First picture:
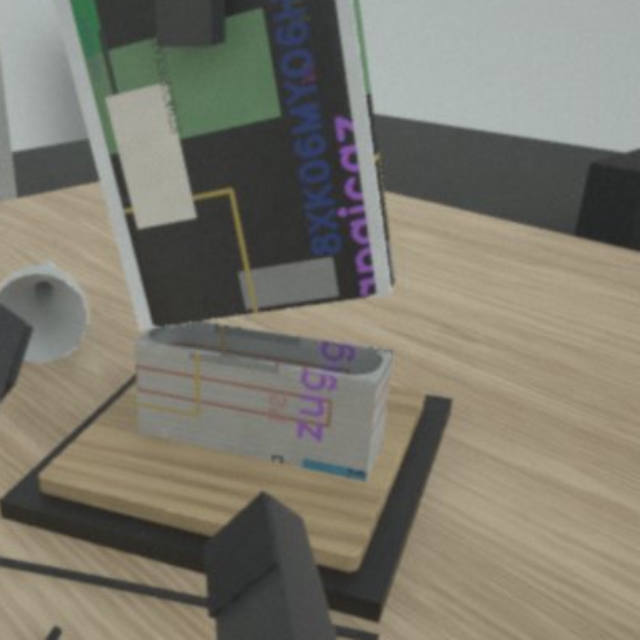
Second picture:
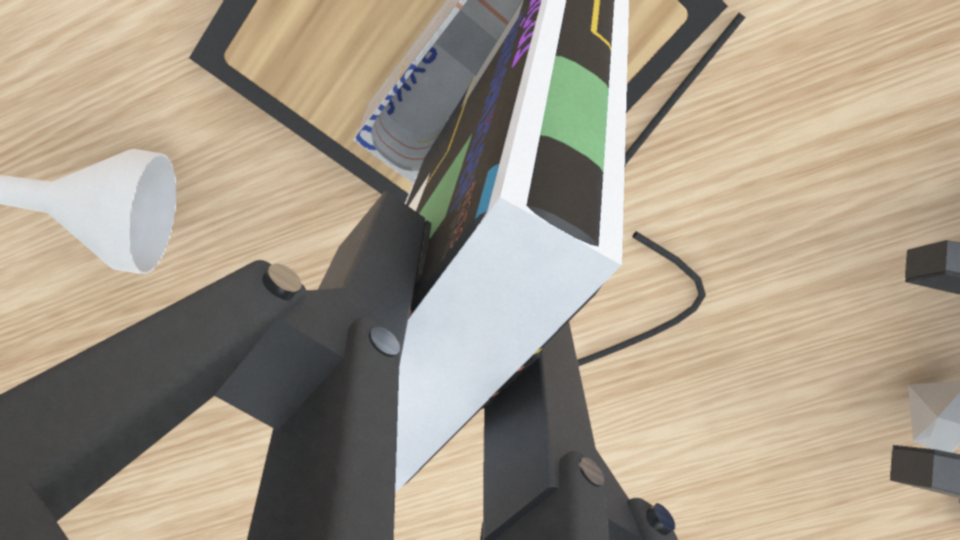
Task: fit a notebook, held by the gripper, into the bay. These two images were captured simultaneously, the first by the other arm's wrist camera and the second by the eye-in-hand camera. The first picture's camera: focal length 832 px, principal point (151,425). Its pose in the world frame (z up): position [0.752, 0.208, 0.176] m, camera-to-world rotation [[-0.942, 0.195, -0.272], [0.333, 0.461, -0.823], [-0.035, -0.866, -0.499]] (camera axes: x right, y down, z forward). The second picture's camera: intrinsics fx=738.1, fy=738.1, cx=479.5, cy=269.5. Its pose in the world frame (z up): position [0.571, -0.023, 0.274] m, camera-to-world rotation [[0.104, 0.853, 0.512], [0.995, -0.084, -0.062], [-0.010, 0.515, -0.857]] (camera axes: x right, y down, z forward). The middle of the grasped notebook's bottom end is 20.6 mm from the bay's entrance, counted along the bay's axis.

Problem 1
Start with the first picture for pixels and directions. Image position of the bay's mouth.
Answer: (260,345)
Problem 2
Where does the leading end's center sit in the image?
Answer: (265,303)
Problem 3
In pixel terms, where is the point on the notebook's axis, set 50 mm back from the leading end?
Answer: (234,147)
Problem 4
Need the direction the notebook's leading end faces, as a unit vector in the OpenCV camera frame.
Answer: [0.24, 0.89, 0.39]
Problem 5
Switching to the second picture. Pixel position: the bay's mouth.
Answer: (470,60)
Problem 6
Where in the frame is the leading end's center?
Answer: (510,92)
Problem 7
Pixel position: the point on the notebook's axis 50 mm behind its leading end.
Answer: (482,197)
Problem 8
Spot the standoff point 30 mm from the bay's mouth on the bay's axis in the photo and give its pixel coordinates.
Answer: (468,90)
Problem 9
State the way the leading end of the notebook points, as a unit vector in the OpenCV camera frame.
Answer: [0.16, -0.65, 0.74]
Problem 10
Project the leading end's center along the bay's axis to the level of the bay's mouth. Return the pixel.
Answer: (509,71)
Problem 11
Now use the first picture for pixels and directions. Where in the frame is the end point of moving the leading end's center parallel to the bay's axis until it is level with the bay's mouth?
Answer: (263,360)
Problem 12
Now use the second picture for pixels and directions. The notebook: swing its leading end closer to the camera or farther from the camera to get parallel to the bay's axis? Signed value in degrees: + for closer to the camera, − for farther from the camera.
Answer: -10
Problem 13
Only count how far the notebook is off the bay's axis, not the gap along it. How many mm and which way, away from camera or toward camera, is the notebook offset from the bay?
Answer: 3.6 mm away from the camera.
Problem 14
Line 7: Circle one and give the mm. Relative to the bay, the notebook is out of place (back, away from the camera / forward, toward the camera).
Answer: Back, away from the camera, 3.6 mm
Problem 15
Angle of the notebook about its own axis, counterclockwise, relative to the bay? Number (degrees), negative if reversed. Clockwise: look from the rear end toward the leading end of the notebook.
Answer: 9
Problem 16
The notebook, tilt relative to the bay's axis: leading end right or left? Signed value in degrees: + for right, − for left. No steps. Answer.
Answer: 9
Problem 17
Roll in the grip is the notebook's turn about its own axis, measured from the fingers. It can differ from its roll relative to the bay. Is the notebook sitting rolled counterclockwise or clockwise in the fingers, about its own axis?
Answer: Counterclockwise
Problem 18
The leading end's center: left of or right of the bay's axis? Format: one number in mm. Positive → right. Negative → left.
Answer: 11.4
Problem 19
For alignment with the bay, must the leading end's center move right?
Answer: No
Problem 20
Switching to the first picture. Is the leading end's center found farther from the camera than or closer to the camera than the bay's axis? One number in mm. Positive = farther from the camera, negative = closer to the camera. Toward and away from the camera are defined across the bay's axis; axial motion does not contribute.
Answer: -12.0
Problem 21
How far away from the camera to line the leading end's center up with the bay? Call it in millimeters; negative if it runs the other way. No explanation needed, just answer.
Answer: 12.0
